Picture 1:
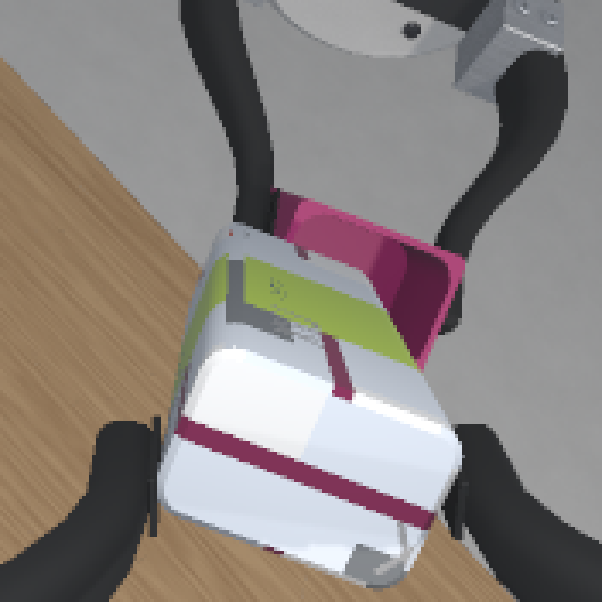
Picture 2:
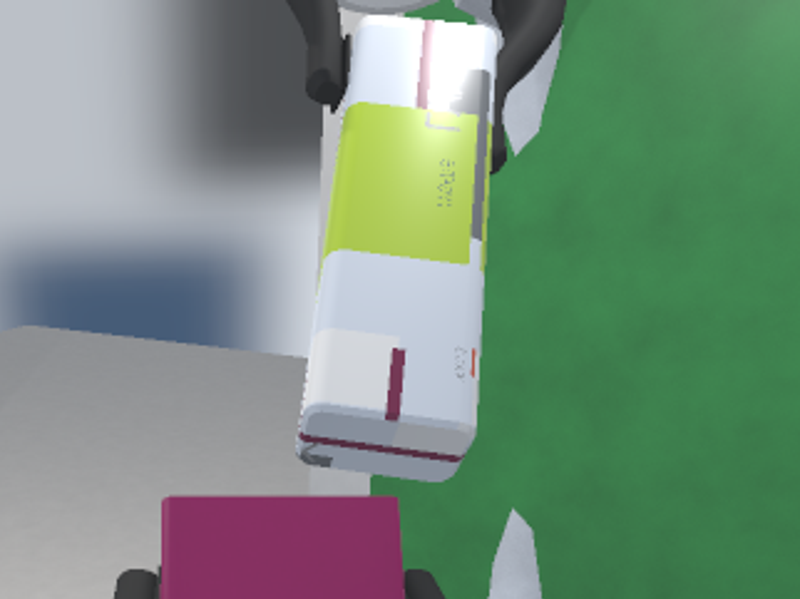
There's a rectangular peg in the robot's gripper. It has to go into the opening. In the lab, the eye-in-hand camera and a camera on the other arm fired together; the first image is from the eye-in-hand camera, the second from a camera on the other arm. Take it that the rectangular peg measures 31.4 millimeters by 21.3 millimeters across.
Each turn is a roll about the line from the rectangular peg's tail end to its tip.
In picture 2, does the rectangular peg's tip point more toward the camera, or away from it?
toward
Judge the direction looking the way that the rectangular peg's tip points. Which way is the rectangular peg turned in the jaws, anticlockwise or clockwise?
clockwise
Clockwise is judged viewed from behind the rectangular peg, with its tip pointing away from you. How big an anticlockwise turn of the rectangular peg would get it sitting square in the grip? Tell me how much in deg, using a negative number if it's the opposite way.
21
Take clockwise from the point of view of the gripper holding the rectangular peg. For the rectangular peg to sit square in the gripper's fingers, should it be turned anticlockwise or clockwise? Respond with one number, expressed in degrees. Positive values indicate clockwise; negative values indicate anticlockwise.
-21
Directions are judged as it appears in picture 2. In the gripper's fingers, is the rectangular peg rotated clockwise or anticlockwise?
anticlockwise
